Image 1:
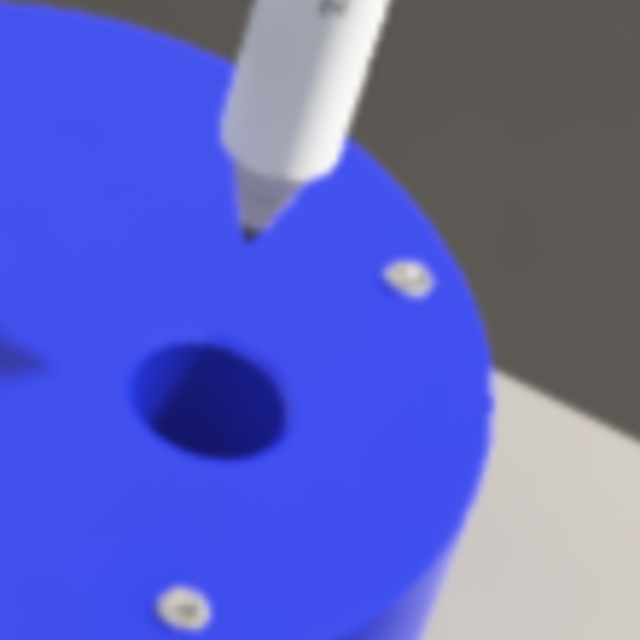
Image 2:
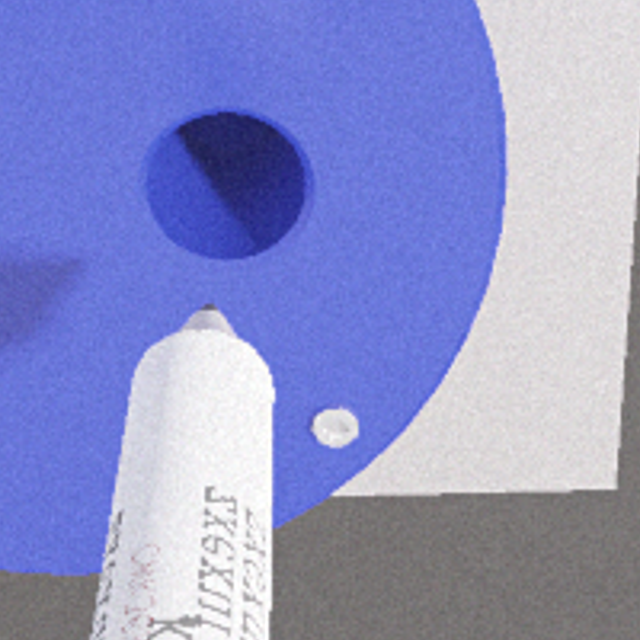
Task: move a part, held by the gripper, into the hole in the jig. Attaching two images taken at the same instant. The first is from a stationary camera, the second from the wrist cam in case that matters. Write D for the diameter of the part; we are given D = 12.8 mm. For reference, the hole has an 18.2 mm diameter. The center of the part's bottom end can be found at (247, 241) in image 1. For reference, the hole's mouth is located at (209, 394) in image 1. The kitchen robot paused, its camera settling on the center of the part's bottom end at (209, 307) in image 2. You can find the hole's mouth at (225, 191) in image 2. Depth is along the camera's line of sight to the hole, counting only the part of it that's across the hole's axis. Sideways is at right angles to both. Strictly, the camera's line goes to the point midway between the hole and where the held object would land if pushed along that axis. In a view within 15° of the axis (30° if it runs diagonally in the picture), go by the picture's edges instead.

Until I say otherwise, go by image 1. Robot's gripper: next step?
It's lined up and straight, so push it straight in.
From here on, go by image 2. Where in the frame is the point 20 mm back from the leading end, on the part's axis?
(200, 411)
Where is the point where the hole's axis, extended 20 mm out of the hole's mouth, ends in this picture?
(218, 270)
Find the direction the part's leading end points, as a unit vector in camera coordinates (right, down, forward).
[0.10, -0.50, 0.86]
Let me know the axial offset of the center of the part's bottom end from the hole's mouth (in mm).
26.6
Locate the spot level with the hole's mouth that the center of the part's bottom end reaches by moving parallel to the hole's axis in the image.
(219, 198)
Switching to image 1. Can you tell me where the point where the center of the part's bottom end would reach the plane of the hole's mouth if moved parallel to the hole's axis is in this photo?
(200, 396)
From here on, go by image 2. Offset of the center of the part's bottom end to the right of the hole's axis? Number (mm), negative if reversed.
-0.6
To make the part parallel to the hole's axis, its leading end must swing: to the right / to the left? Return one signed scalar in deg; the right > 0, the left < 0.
0
